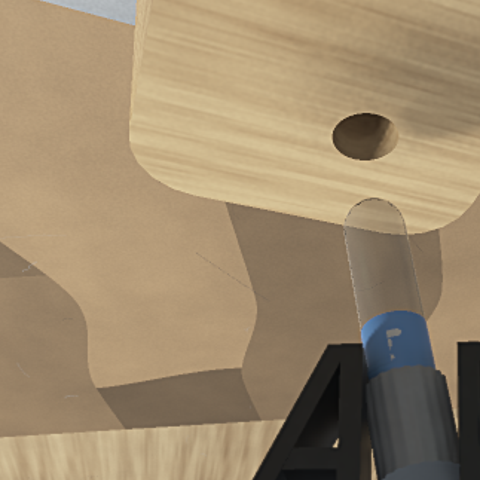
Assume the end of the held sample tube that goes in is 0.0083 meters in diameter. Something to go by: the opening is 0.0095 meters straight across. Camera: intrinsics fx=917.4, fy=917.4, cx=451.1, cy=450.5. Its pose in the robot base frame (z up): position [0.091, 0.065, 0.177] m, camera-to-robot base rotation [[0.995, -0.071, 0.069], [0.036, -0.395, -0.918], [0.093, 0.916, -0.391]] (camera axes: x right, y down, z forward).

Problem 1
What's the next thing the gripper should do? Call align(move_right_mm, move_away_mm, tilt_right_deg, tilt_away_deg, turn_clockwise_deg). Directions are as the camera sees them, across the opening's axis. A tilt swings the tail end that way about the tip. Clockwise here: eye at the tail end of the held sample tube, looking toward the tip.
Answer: align(0.0, 1.0, -5, 2, 0)
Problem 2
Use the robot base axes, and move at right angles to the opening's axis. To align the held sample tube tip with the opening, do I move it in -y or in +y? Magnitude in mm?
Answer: 1.0 mm -y
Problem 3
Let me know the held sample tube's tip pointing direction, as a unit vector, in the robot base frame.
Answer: [-0.09, -0.03, -1.00]
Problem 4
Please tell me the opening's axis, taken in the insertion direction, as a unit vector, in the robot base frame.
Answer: [0.00, 0.00, -1.00]
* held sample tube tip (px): (370, 206)
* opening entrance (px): (365, 137)
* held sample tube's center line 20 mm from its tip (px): (393, 329)
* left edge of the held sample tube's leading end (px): (356, 207)
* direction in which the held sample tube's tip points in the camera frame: [-0.18, -0.89, 0.41]
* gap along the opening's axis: 12.8 mm
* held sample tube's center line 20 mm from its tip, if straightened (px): (379, 333)
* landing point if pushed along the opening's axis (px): (365, 132)
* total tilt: 5.6 deg
